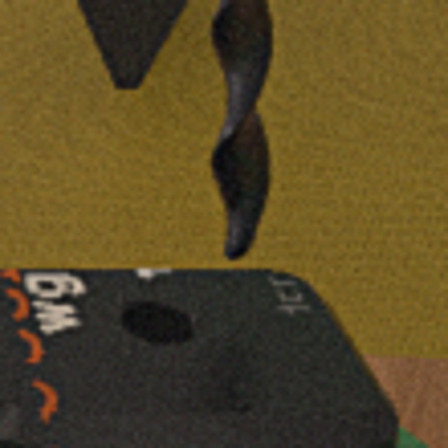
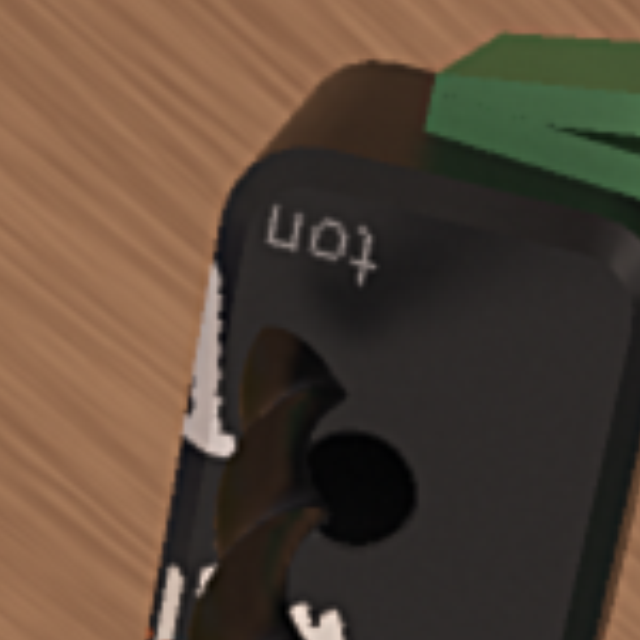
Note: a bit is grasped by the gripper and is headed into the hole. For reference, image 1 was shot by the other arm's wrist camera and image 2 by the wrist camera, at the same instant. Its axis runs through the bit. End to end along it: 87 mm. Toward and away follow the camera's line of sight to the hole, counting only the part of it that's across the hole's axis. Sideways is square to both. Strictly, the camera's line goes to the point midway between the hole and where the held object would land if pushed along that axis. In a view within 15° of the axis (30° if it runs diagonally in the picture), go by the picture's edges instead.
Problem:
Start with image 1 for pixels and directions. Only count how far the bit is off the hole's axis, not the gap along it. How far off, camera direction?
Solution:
7 mm too far from the camera.
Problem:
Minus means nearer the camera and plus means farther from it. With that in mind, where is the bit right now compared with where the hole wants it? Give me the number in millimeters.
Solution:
+7 mm
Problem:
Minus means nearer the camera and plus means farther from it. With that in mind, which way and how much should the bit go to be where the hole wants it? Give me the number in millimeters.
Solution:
-7 mm
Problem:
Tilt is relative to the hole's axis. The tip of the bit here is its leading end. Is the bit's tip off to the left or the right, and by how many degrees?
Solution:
The right, 2°
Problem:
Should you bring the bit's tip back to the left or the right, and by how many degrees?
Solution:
The left, 2°
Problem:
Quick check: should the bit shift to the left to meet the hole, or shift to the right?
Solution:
It should shift to the left.
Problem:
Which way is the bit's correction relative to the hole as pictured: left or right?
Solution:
Left
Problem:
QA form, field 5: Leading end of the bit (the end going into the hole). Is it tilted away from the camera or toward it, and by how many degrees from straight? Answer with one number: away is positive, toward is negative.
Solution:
9°
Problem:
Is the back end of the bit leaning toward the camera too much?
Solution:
Yes
